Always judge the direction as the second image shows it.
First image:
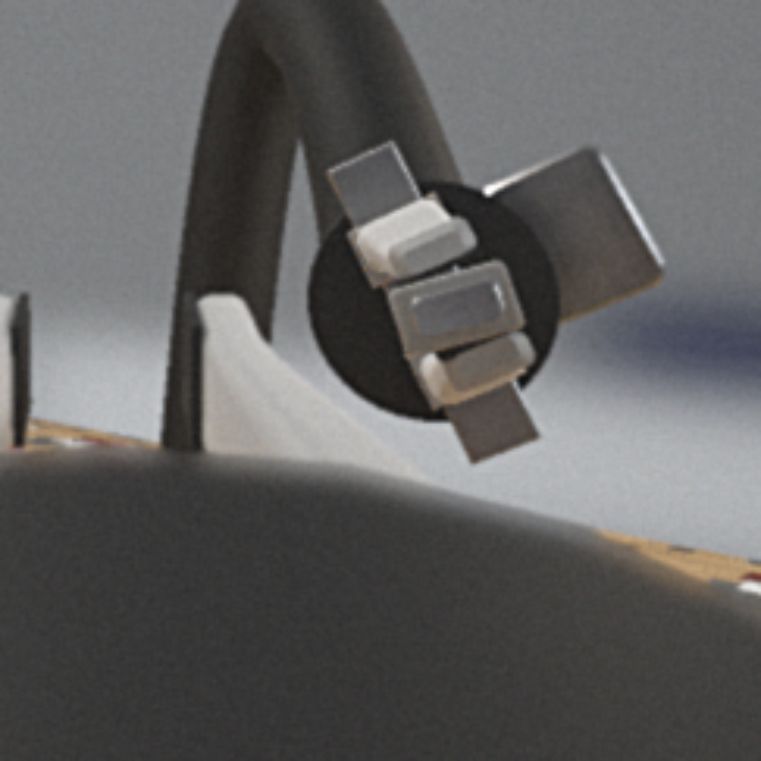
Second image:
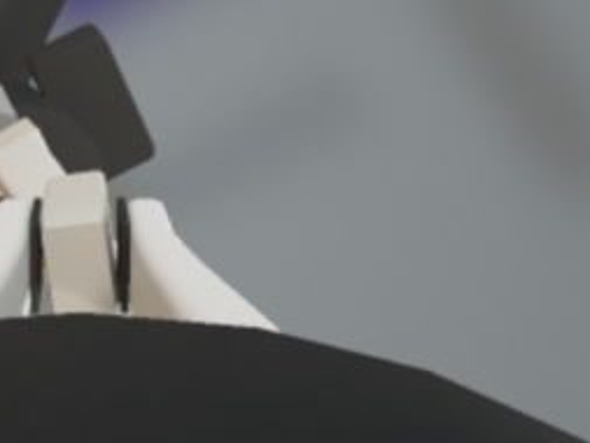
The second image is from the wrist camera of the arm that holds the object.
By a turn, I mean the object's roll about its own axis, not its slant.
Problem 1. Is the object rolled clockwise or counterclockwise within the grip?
counterclockwise
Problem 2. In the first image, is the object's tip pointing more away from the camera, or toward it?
toward
